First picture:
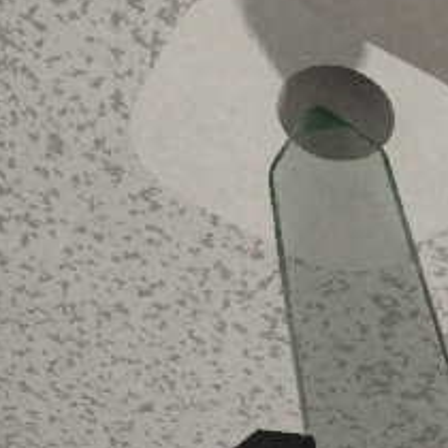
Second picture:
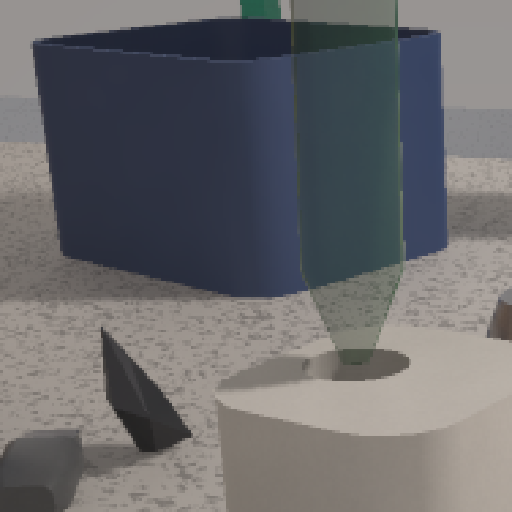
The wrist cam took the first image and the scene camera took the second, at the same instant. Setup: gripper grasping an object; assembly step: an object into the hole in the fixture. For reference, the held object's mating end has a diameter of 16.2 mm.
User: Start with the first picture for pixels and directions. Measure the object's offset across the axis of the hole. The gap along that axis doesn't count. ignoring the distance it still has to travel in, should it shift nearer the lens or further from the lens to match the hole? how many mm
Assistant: nearer the lens, 1 mm

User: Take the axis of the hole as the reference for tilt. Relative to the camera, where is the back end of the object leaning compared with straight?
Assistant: Toward the camera

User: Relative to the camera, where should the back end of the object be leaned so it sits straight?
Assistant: Away from the camera

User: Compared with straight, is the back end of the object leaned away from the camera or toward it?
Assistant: Toward the camera

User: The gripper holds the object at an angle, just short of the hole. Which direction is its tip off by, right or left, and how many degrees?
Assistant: Left, 16.1 degrees

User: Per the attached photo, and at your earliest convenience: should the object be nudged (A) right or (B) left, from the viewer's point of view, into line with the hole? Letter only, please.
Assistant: A
